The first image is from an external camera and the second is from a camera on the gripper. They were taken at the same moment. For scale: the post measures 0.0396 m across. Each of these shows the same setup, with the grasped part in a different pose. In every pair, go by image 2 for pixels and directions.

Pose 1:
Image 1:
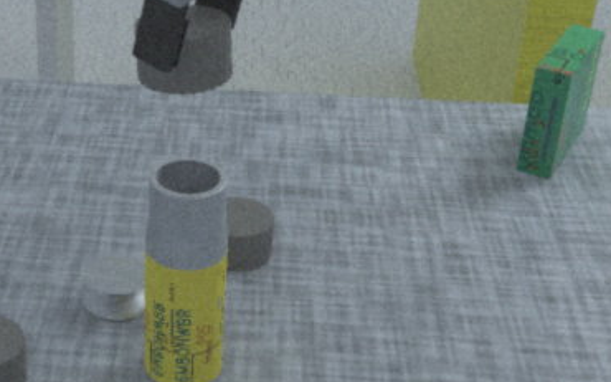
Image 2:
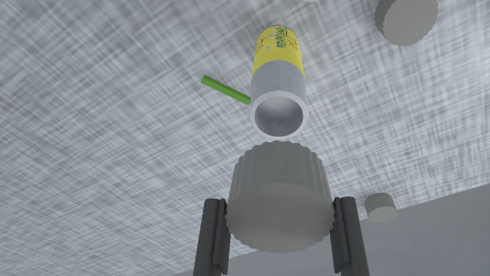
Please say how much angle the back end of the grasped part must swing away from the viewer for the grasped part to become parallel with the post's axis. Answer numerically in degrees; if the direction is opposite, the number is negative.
+4.8
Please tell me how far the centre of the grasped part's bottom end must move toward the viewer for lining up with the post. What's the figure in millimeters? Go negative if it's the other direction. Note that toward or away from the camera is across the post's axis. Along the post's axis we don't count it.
-3
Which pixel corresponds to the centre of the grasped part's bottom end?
[279, 177]

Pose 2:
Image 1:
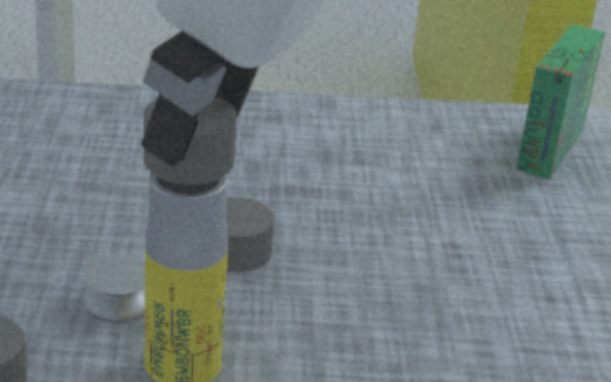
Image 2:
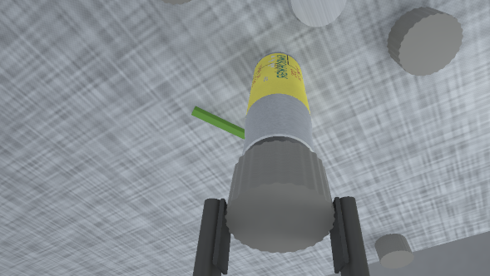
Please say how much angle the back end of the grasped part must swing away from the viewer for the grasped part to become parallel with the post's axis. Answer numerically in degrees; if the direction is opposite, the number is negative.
0.0
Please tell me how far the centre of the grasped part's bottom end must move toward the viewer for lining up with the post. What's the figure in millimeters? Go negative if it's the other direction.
0
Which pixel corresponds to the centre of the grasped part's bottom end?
[279, 177]

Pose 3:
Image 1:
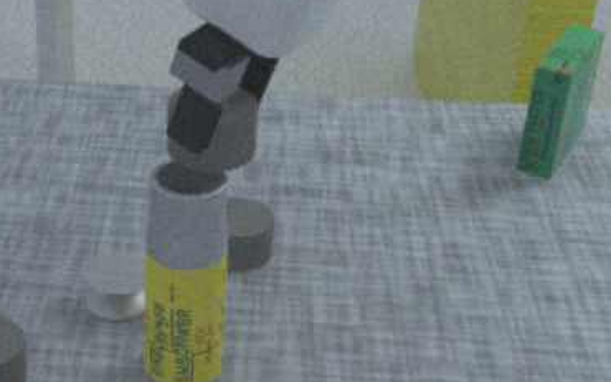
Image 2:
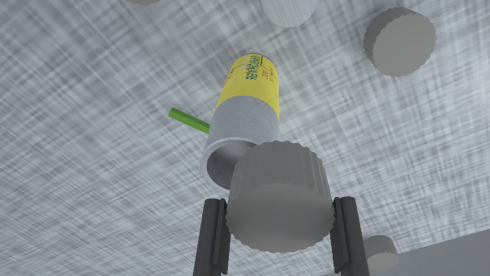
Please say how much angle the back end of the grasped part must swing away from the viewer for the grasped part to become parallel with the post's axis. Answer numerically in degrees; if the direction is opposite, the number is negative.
0.0
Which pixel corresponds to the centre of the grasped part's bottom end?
[279, 177]
